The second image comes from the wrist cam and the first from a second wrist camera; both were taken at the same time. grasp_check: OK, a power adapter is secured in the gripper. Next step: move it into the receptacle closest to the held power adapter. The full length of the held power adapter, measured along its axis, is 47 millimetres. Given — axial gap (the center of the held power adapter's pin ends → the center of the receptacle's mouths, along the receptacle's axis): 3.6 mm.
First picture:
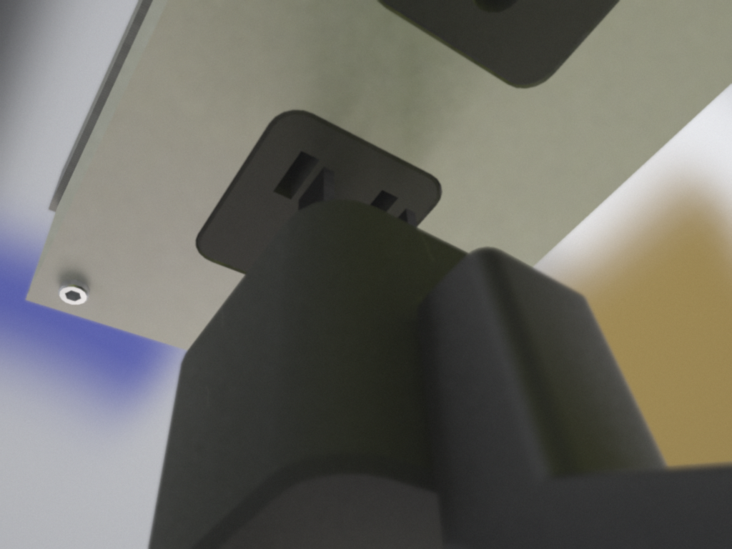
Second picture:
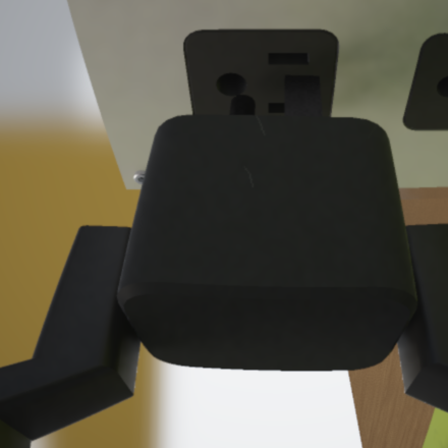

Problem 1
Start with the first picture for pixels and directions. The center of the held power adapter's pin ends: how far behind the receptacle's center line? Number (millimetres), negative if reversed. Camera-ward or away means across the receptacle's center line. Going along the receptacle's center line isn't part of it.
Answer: -1.1
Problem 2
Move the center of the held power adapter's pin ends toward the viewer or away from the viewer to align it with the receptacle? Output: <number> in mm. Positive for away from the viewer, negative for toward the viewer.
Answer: 1.1
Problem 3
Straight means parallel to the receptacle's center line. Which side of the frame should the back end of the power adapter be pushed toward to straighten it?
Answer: Right
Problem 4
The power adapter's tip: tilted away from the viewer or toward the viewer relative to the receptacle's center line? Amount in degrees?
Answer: 0°
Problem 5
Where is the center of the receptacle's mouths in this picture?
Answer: (317, 219)
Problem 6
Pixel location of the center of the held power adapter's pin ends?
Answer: (336, 229)
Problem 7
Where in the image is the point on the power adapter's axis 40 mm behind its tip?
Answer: (342, 506)
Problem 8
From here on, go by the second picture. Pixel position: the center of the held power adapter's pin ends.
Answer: (273, 102)
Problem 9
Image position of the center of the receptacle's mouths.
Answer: (261, 84)
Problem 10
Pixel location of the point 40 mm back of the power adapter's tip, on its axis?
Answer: (268, 292)
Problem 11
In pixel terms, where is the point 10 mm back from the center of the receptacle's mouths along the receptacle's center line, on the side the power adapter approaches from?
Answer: (261, 120)
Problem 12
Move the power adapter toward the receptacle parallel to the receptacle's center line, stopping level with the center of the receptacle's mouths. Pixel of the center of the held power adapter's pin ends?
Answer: (273, 90)
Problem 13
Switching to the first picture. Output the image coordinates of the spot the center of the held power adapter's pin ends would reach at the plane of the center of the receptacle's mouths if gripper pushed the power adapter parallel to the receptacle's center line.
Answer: (335, 212)
